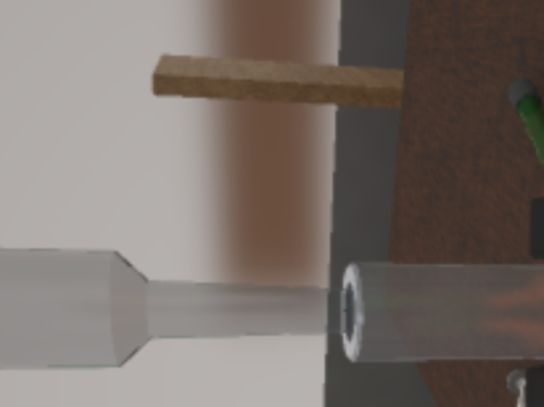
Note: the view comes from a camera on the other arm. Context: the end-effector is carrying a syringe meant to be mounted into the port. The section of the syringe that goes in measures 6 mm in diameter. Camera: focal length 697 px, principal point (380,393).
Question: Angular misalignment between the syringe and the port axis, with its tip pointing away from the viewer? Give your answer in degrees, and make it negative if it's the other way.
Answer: +0.1
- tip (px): (347,310)
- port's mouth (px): (349,312)
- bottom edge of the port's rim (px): (349,342)
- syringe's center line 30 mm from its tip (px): (48,309)
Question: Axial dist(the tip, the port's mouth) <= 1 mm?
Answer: yes
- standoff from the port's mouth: 0.2 mm
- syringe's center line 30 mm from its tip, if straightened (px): (48,310)
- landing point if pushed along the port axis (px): (349,310)
